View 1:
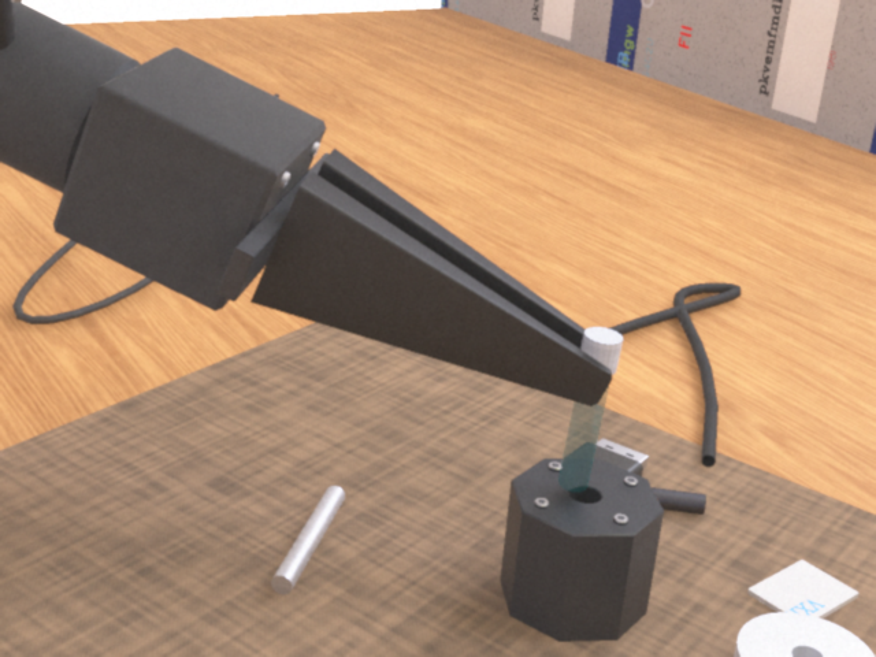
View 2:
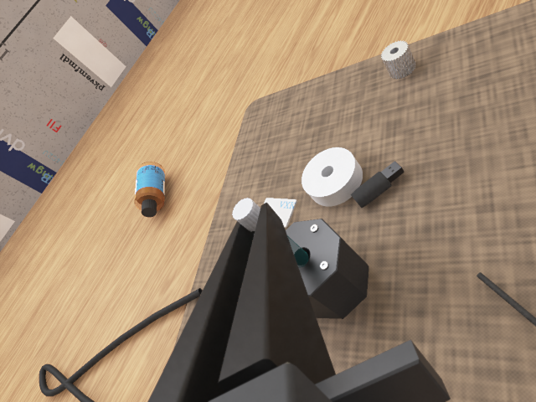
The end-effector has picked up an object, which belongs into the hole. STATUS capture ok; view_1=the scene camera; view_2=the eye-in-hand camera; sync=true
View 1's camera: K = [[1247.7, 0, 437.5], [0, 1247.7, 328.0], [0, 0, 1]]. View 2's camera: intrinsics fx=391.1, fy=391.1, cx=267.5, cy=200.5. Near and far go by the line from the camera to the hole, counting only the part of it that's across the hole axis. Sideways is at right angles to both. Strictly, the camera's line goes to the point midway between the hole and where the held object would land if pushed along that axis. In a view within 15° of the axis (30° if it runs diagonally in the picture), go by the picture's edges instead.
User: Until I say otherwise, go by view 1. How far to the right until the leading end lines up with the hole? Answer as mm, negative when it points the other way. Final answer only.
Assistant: +5
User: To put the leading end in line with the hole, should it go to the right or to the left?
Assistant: Right
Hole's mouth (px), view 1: (585, 494)
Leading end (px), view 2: (301, 260)
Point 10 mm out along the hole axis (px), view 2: (292, 249)
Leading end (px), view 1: (572, 485)
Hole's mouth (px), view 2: (301, 256)
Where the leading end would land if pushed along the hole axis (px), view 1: (571, 492)
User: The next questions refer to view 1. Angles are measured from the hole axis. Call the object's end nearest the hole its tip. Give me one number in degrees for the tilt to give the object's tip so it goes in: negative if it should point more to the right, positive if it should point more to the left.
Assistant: -4°
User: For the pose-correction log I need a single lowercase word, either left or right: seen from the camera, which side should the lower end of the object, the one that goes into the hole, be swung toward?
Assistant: right
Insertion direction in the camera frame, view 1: [-0.07, 0.91, 0.41]
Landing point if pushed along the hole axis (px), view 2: (304, 262)
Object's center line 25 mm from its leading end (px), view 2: (277, 238)
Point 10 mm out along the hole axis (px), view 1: (589, 468)
